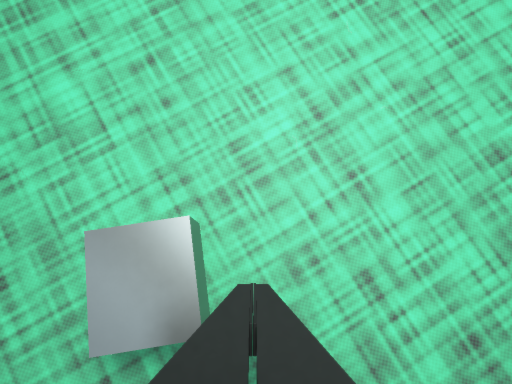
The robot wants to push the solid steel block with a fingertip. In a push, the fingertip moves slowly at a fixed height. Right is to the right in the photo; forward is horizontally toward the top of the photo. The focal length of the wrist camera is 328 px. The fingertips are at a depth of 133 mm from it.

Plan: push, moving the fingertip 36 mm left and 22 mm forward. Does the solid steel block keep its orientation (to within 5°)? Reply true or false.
false

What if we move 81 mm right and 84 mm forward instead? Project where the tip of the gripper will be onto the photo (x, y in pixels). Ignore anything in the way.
[427, 105]
